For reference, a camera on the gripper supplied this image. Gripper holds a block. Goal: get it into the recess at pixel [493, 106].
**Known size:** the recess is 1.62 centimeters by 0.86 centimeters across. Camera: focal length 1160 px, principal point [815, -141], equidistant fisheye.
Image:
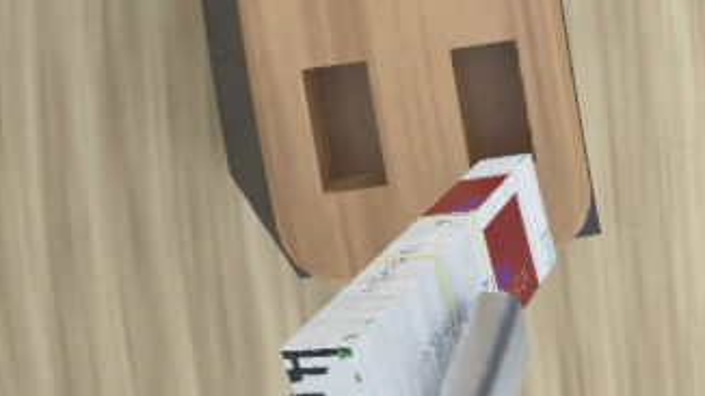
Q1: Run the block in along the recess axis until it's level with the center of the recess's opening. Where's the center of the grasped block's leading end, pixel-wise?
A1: [517, 204]
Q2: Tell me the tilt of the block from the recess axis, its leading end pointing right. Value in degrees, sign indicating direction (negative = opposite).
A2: 16
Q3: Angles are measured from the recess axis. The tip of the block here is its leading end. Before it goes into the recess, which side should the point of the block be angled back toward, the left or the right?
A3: It should be angled back toward the left.
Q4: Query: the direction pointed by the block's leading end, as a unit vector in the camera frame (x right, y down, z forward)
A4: [0.00, -0.01, 1.00]
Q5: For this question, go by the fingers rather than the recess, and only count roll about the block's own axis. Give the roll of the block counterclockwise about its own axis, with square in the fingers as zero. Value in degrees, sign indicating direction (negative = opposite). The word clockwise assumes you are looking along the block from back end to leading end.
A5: 11
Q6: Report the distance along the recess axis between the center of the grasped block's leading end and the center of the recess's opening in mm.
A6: Unclear from nearly end-on: probably 0 to 14 mm. A side view would help.
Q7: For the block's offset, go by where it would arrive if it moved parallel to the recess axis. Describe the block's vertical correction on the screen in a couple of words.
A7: Move it up
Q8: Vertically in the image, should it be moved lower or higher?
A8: Higher
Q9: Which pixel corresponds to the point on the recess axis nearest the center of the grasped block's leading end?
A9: [493, 110]
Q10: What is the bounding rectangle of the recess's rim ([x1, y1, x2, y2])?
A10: [449, 39, 536, 173]
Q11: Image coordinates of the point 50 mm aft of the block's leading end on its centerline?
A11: [379, 380]
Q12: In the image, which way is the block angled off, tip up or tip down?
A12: Tip up
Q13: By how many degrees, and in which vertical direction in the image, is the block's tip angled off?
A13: 6° up
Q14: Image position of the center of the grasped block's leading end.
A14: [518, 210]
